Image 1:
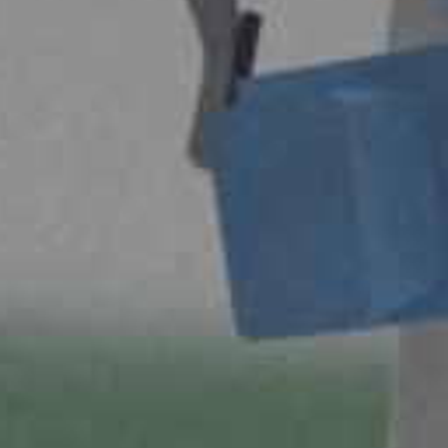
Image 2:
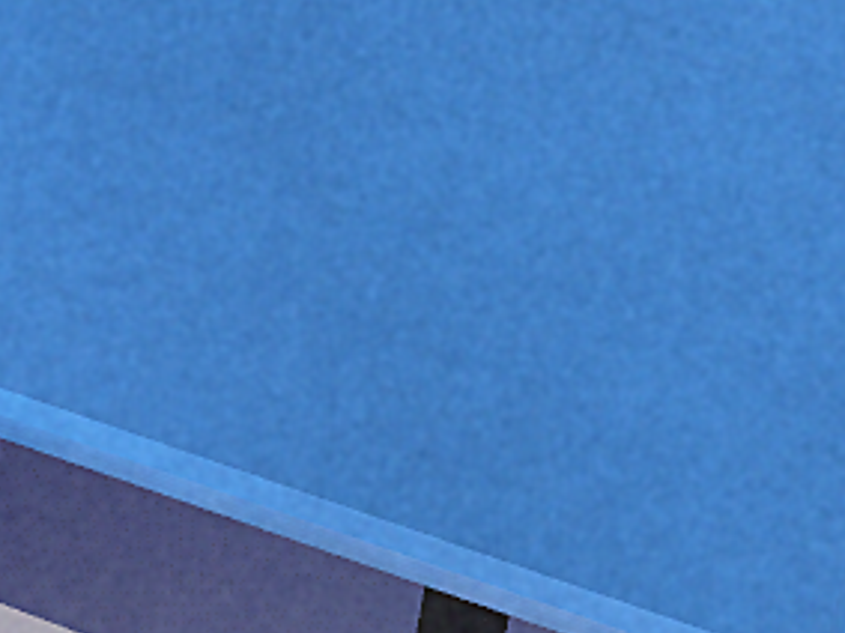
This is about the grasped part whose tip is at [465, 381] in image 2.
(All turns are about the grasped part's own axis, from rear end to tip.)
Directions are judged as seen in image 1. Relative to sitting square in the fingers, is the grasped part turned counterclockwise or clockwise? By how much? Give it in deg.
Counterclockwise, 19 deg

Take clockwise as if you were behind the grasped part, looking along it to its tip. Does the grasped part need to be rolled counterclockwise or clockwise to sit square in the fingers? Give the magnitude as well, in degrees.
Counterclockwise, 19 deg

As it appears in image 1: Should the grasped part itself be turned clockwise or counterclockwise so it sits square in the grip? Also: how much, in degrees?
Clockwise, 19 deg

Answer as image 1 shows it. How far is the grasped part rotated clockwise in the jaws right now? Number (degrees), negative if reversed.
-19
